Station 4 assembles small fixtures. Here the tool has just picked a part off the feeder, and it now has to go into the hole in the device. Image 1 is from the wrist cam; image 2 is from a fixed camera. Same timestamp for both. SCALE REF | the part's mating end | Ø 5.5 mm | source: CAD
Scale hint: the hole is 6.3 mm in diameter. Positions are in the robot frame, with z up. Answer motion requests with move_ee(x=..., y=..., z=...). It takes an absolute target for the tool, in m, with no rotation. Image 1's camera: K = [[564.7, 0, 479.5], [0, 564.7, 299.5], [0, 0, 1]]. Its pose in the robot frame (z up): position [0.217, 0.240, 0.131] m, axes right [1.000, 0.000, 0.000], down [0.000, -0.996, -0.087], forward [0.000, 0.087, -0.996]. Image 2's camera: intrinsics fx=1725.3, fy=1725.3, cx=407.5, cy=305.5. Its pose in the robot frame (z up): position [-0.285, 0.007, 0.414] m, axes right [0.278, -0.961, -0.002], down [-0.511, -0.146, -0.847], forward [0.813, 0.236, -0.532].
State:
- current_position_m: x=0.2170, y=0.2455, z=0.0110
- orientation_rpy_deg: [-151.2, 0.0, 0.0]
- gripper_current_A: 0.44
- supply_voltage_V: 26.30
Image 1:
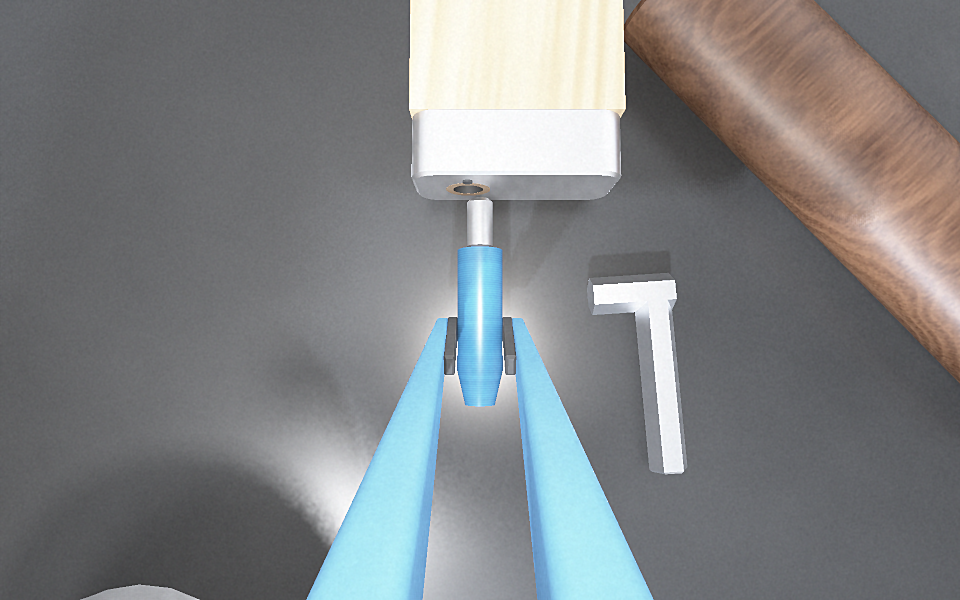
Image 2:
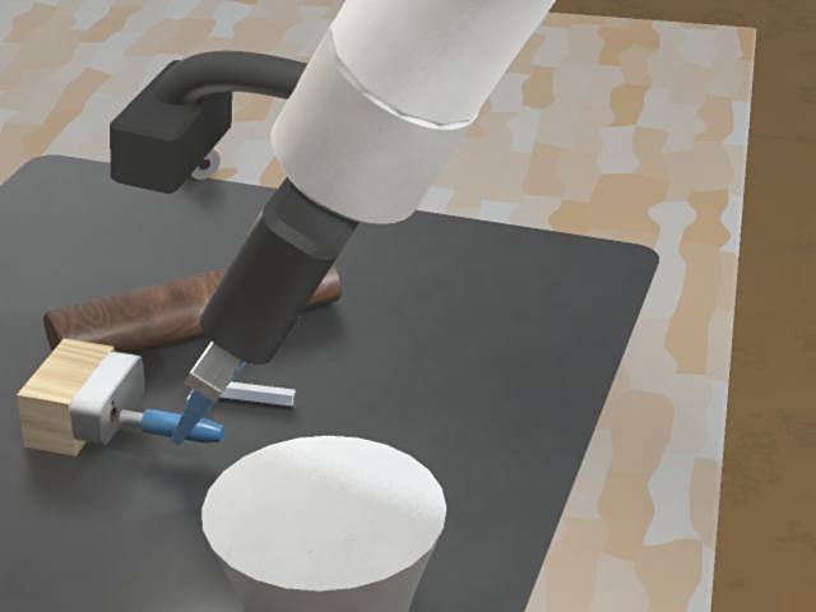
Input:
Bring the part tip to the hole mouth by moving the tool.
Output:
move_ee(x=0.2145, y=0.2471, z=0.0131)
